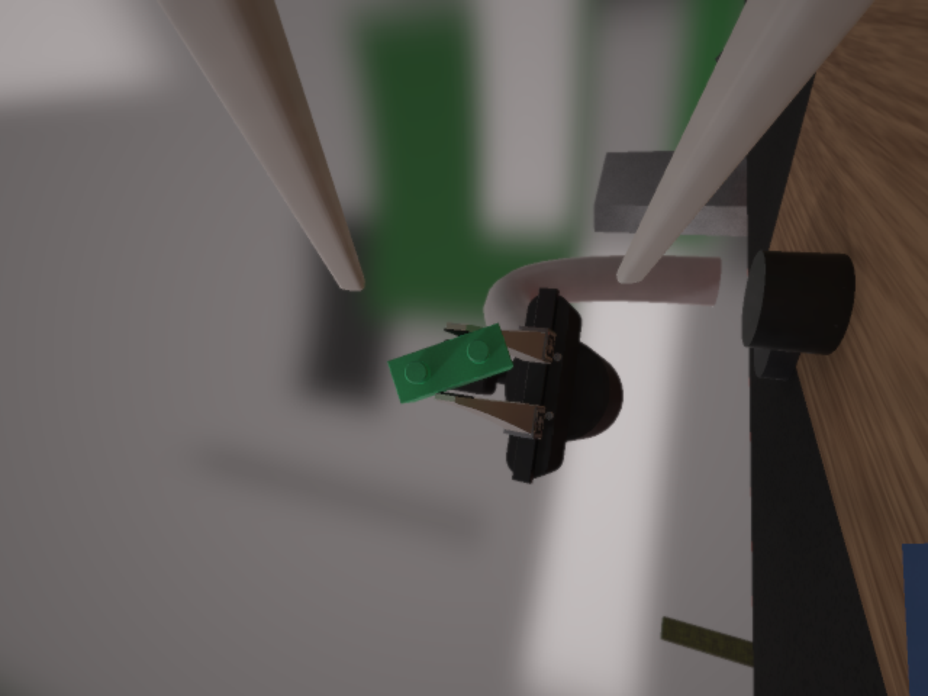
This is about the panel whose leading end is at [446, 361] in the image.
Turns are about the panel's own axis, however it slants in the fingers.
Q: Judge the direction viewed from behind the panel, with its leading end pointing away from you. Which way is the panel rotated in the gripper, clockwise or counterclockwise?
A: clockwise
